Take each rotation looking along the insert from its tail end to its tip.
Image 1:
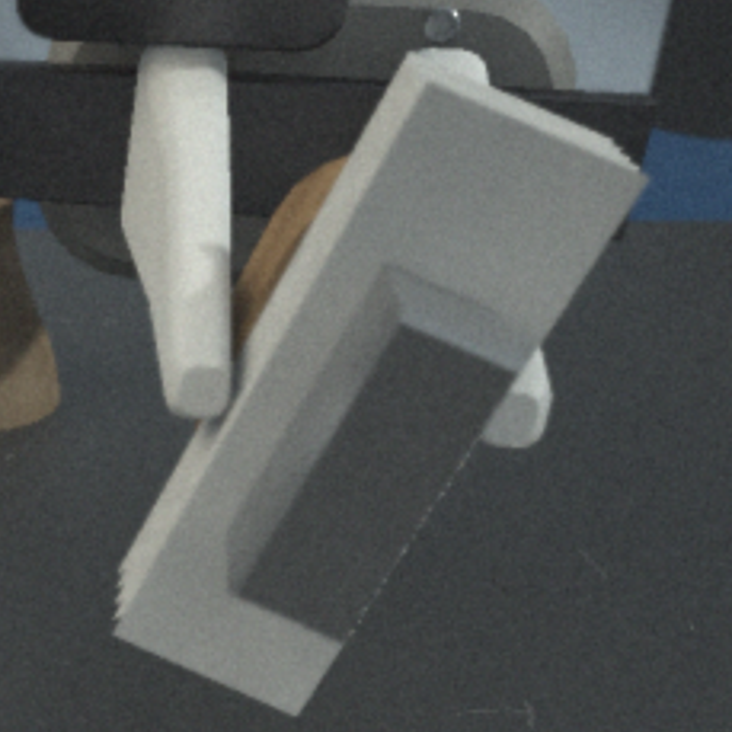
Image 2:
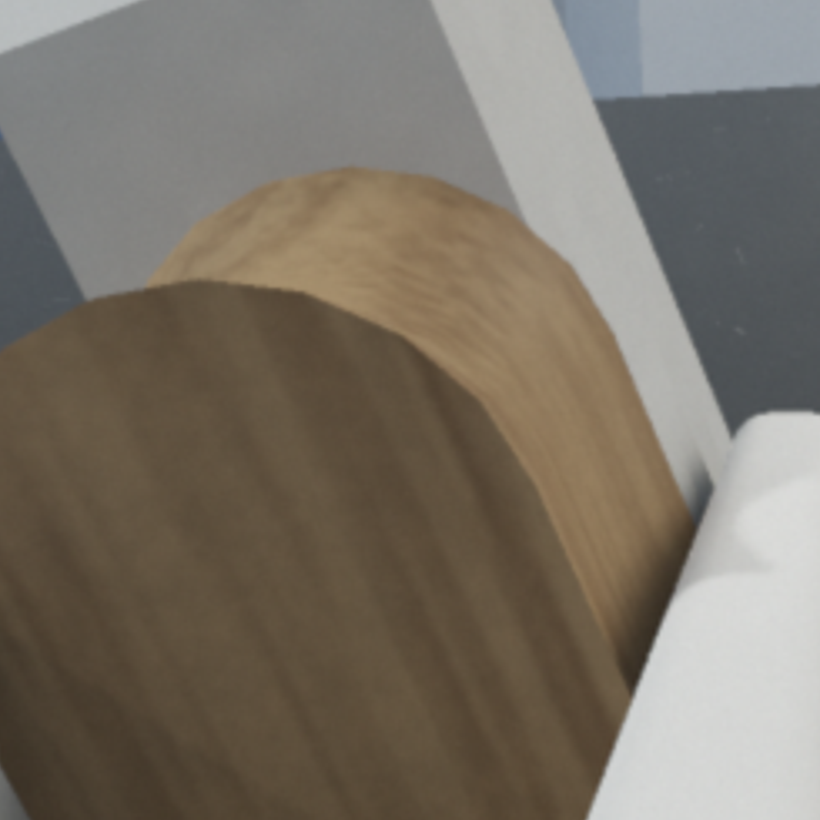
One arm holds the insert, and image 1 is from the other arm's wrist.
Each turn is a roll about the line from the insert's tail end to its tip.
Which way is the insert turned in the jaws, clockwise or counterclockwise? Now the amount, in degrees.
Counterclockwise, 20°
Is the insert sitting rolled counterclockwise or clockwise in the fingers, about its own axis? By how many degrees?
Counterclockwise, 20°
